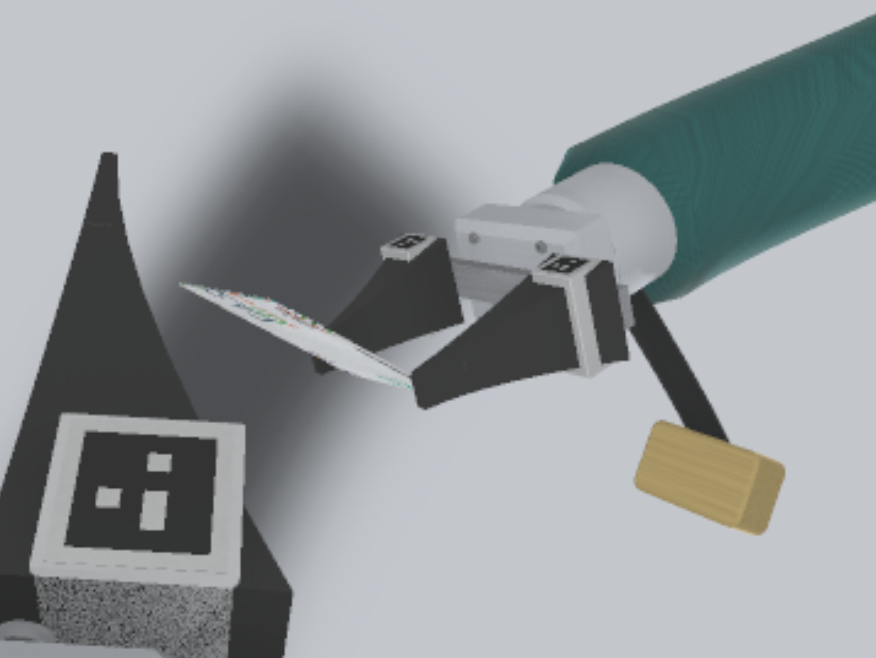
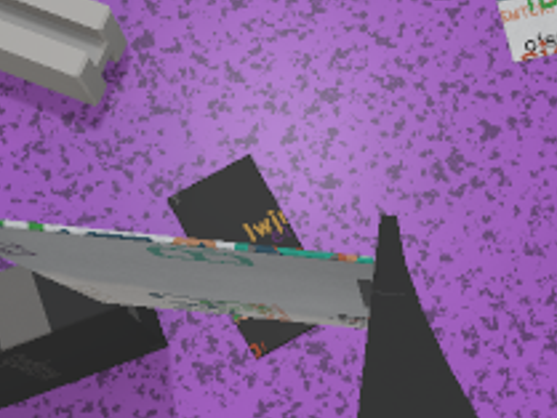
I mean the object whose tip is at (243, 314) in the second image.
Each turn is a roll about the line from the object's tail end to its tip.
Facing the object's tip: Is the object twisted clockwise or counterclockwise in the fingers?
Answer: Counterclockwise
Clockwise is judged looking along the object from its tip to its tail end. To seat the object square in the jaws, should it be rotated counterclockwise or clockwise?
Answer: Clockwise
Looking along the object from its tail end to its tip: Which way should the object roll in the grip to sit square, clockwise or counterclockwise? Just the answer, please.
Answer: Counterclockwise
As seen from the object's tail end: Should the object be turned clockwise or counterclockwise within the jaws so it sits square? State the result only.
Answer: Counterclockwise
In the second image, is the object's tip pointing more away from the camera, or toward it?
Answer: Away
